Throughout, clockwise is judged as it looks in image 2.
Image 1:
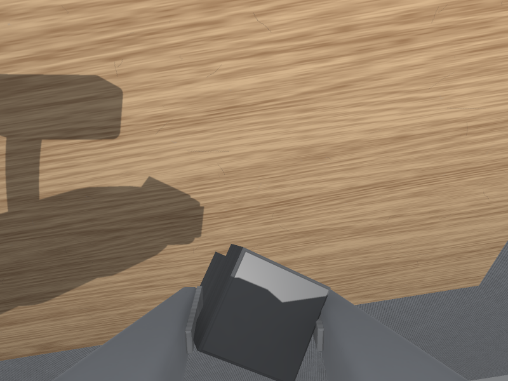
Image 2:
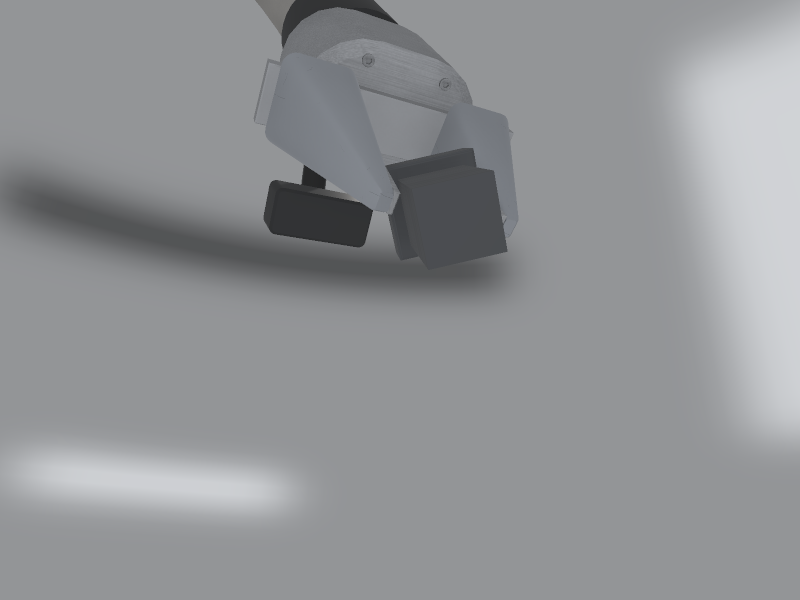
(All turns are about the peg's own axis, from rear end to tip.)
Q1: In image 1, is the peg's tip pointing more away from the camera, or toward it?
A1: Away
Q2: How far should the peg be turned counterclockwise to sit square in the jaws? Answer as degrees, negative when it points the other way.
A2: -26
